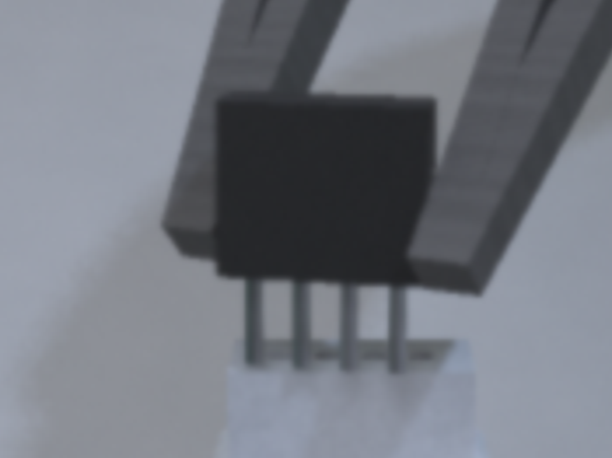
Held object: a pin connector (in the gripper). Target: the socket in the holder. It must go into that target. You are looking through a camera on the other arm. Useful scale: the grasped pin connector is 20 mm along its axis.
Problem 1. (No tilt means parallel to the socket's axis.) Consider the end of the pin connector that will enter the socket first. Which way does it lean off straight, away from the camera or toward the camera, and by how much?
Toward the camera, 3°
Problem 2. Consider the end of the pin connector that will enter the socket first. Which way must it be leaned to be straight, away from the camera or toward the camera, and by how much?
Away from the camera, 3°
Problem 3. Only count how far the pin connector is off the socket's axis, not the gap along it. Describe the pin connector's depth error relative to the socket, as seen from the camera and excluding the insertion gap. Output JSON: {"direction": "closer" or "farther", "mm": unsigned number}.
{"direction": "closer", "mm": 4.4}
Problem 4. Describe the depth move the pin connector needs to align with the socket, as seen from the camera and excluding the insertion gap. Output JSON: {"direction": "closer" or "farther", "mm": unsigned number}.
{"direction": "farther", "mm": 4.4}
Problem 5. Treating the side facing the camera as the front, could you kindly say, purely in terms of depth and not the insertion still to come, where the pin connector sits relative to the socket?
In front of it
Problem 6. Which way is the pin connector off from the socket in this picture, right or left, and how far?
Left, 2.0 mm
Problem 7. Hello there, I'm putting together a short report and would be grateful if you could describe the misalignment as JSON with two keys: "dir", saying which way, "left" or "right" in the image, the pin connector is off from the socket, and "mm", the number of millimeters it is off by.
{"dir": "left", "mm": 2.0}
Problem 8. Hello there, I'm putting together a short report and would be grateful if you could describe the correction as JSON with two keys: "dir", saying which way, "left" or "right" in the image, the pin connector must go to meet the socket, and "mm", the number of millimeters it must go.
{"dir": "right", "mm": 2.0}
